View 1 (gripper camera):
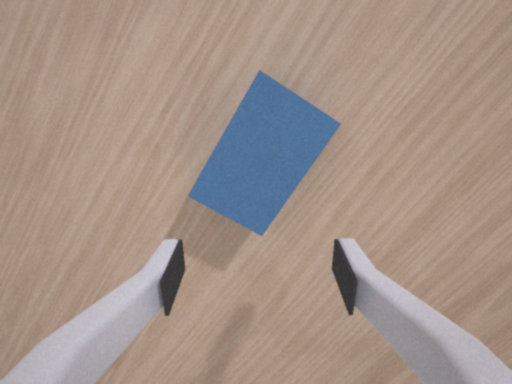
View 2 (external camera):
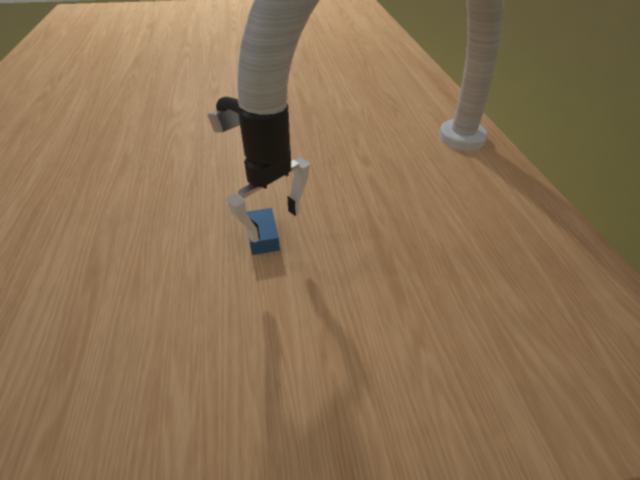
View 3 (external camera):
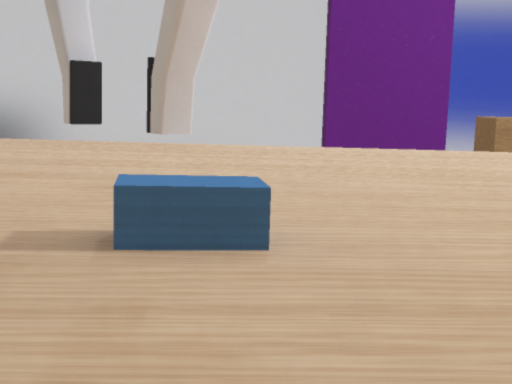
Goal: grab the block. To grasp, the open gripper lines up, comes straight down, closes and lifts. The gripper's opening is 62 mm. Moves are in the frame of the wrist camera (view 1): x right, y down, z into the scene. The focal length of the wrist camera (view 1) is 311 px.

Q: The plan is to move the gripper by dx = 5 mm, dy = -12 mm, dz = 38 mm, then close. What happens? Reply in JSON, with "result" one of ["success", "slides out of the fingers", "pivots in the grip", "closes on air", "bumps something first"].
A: {"result": "slides out of the fingers"}
